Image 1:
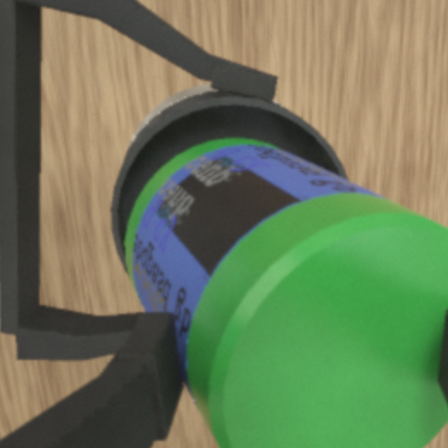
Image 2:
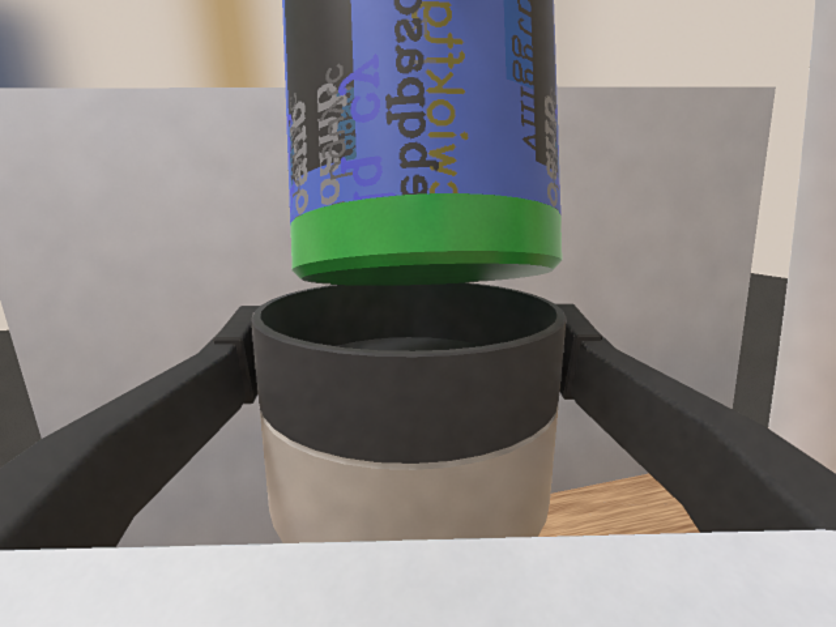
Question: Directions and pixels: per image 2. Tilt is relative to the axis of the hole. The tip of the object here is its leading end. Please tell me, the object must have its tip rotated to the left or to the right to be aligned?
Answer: To the left.
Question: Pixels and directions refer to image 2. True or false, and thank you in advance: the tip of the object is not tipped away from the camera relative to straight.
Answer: True
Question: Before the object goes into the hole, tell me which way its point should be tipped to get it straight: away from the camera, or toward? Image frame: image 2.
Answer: Away
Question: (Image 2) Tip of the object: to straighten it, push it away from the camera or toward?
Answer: Away
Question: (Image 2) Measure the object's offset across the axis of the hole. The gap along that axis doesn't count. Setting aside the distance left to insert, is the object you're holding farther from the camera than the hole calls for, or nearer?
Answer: Nearer
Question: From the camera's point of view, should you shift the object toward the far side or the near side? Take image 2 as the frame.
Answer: The far side
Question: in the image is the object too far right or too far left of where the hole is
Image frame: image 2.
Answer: too far right
